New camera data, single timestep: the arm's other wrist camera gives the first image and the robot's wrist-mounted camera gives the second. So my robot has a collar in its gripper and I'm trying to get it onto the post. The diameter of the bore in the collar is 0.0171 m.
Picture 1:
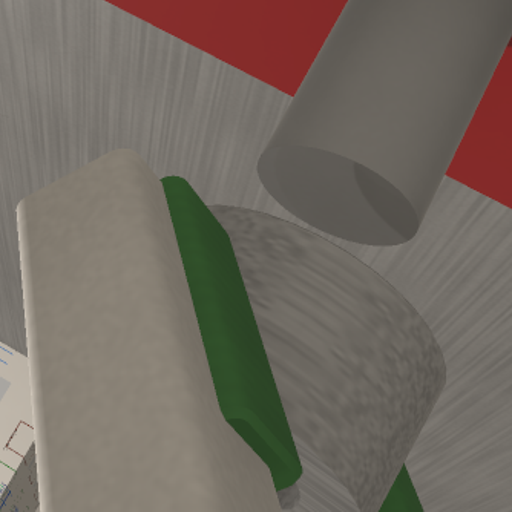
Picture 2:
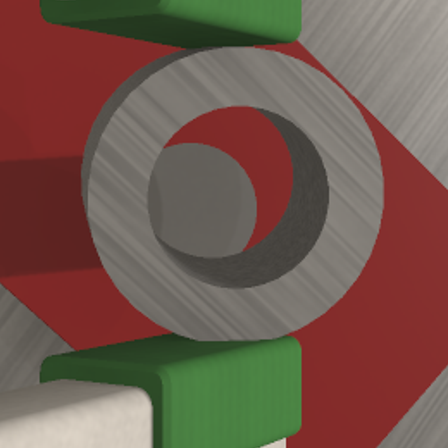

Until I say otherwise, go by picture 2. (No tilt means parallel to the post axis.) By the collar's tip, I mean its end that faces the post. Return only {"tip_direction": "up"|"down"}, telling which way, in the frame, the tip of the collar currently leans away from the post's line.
{"tip_direction": "up"}

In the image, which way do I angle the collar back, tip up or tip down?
Tip down

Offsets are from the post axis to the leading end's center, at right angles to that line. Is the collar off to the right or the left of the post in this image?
The right

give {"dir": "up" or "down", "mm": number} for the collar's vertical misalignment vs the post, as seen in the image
{"dir": "up", "mm": 3.5}

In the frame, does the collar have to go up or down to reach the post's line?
It has to go down in the frame.

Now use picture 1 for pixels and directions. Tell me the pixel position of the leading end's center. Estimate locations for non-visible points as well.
[292, 308]

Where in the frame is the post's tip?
[334, 197]

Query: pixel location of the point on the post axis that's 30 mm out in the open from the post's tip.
[186, 479]

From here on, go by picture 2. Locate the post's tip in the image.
[191, 209]

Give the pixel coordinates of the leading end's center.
[214, 178]

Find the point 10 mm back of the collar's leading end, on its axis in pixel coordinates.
[229, 190]

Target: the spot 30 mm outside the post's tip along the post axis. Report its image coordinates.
[236, 215]

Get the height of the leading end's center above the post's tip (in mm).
10.6

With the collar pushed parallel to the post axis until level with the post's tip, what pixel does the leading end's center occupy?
[200, 179]

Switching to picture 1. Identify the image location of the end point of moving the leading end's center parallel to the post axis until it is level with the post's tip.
[339, 217]
